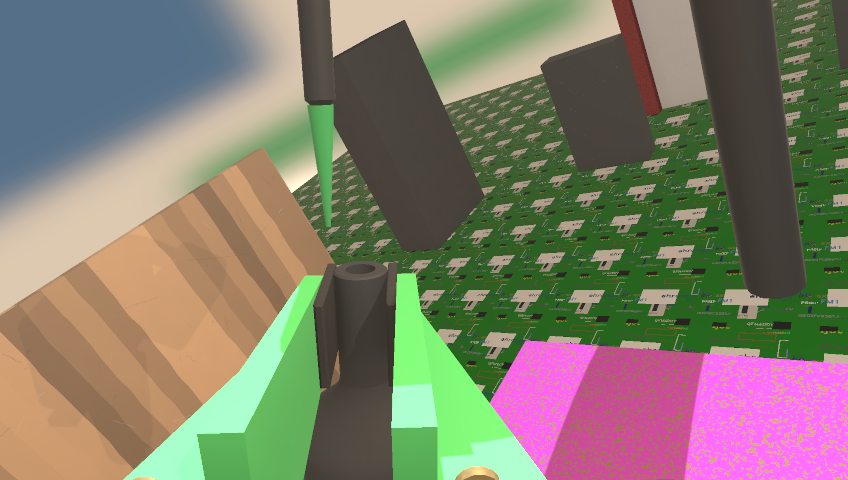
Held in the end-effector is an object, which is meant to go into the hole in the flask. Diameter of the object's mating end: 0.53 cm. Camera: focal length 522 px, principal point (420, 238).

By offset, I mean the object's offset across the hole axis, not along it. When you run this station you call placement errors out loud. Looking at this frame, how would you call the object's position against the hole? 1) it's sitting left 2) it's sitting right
1

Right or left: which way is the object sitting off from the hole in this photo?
left
